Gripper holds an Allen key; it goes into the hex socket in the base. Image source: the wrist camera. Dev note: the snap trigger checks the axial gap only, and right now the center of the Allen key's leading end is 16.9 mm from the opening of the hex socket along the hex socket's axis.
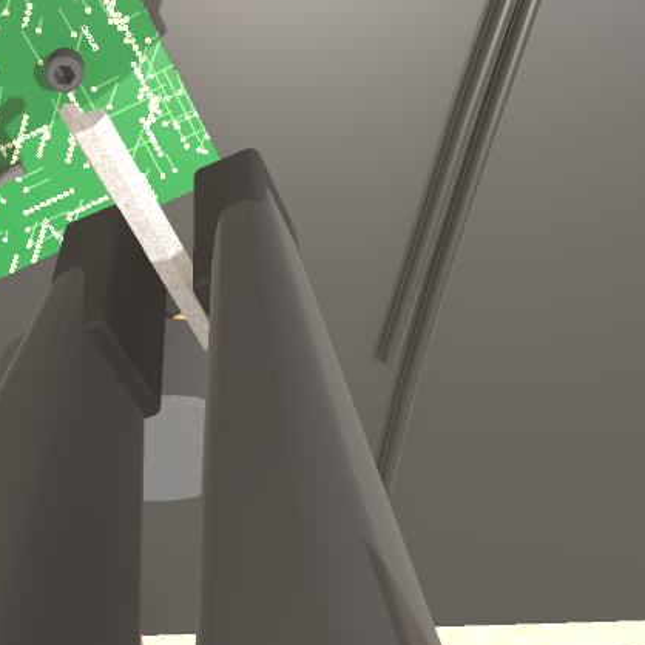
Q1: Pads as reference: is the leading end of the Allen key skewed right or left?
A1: Left

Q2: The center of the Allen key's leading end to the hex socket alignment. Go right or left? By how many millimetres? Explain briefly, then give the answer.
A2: Leading end at (68, 112), hex socket at (64, 75)
Gap along the axis ≈ 16.9 mm
Pushed straight in, it lands at (73, 80)
Its miss has a component of 9.9 px right
Scale that way ≈ 5.01 px/mm
Offset = 9.9 / 5.01 = 2.0 mm
=> Left, 2.0 mm

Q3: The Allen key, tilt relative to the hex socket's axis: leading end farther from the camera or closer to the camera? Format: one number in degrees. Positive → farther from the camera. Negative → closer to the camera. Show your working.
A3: Leading end at (68, 112)
50 mm back along its center line: (140, 221)
If it were straight, that would be at (48, 251)
The difference has a component of 37.4 px closer to the camera
At about 6.41 px/mm, that's 37.4 / 6.41 = 5.8 mm
Its tail end leans asin(5.8 / 50) = 7° that way, so its leading end points farther from the camera
=> 7
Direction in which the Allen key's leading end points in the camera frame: [-0.30, -0.44, 0.85]
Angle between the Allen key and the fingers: 20°
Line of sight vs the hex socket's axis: 20°
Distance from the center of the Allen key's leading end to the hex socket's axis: 2.1 mm
